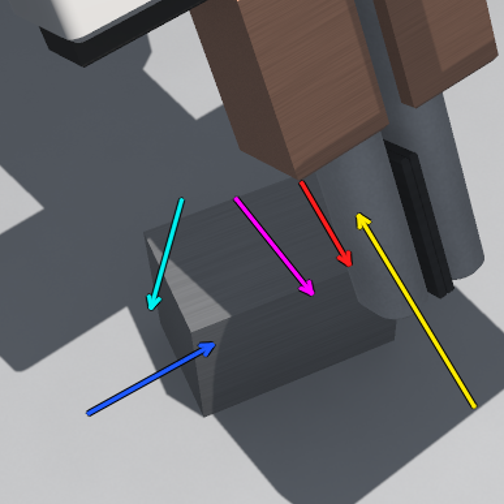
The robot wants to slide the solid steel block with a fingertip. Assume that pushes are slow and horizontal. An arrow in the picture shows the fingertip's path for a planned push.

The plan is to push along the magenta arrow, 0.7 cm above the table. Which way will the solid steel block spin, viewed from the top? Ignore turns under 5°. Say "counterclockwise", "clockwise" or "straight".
clockwise
